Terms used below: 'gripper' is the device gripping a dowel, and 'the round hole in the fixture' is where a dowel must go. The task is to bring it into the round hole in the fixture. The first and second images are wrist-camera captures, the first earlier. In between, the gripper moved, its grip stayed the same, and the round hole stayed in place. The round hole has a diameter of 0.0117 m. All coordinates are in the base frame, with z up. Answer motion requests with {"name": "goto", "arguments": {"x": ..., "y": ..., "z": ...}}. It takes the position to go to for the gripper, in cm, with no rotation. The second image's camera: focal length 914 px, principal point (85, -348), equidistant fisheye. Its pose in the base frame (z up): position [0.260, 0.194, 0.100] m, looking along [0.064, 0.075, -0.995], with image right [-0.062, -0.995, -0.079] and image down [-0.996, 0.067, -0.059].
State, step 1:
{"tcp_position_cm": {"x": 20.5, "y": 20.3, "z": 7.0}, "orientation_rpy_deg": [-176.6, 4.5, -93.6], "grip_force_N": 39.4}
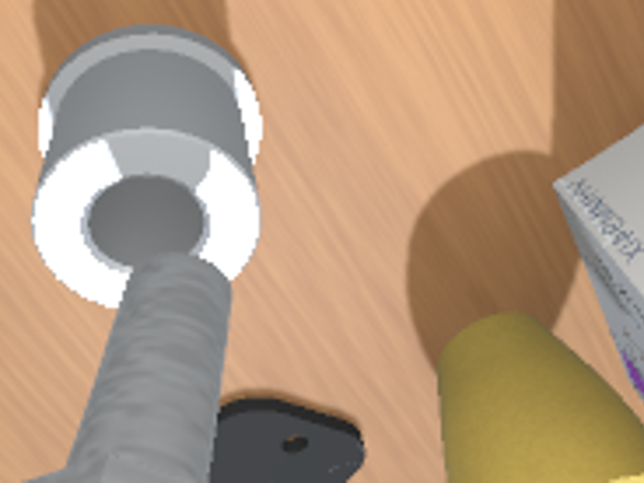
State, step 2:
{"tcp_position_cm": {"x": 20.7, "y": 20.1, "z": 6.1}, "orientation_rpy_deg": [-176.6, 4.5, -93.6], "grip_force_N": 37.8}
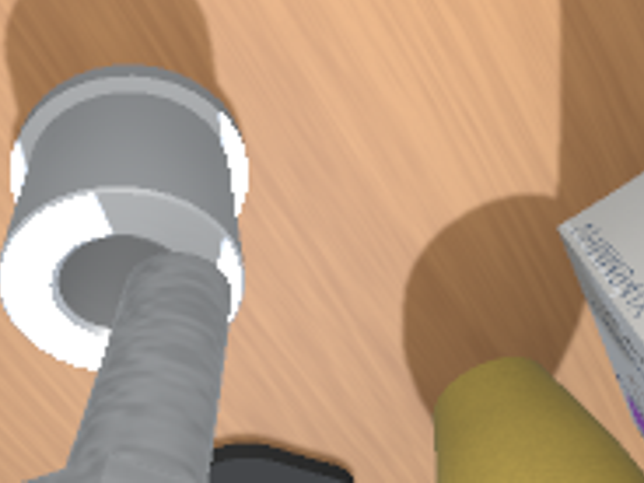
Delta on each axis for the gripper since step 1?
{"x": 0.2, "y": -0.2, "z": -0.9}
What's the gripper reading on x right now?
20.7 cm
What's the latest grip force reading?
37.8 N
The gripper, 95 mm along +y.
{"name": "goto", "arguments": {"x": 20.7, "y": 29.6, "z": 6.1}}
